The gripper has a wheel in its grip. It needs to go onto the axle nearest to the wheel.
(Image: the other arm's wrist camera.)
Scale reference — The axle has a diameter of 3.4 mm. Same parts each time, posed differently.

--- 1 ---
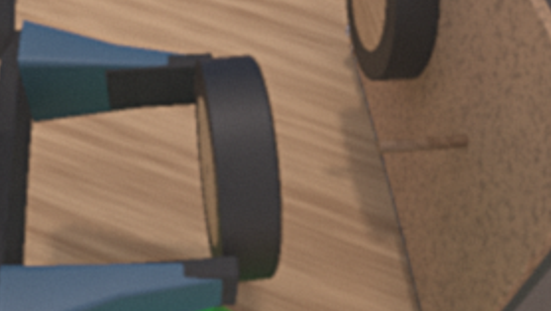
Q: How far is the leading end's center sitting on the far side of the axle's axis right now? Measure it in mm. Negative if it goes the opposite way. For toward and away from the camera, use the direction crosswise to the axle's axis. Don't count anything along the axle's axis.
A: 2.5

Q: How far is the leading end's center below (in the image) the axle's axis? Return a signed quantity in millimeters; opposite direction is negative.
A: 2.7
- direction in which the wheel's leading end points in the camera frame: [0.99, -0.10, 0.10]

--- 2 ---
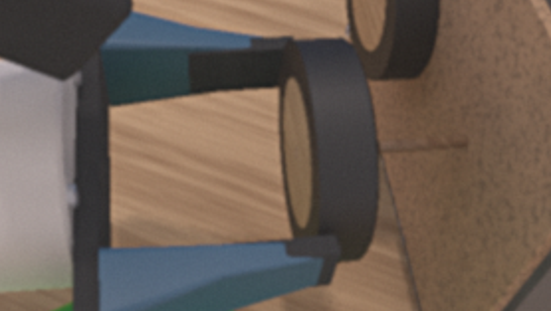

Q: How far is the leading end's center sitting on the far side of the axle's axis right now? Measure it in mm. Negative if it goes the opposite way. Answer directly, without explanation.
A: 0.0

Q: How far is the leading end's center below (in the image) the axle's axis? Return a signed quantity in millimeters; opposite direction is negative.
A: 0.0
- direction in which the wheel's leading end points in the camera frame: [0.99, -0.08, 0.06]
